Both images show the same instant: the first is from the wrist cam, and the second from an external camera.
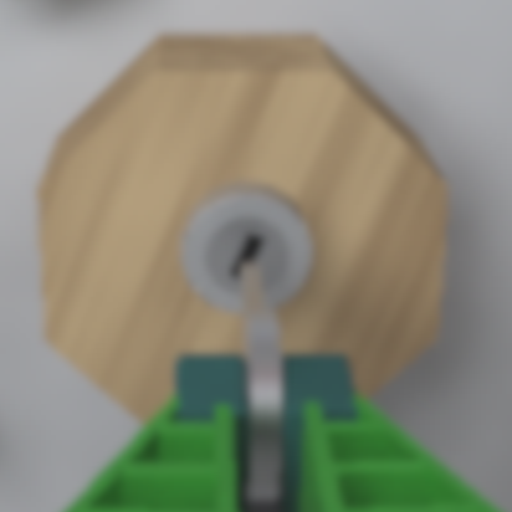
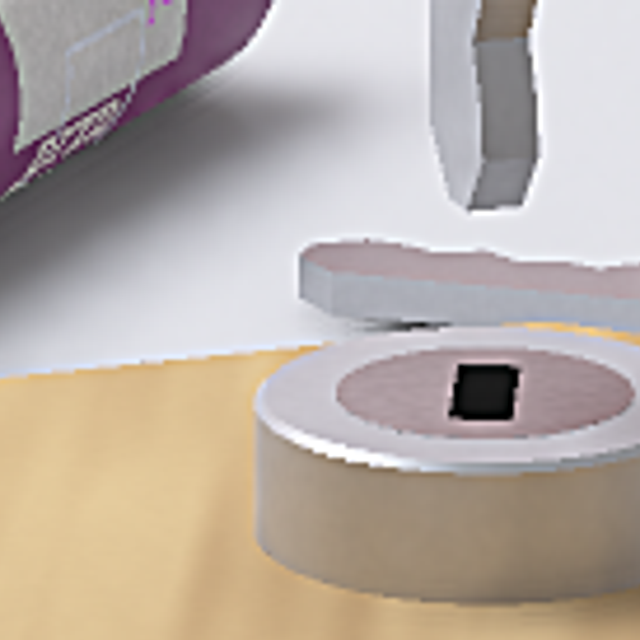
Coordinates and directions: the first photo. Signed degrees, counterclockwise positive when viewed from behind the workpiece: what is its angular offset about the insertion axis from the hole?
+22
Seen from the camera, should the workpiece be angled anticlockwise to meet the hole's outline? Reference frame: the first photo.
No
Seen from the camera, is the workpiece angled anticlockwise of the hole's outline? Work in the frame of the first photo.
Yes
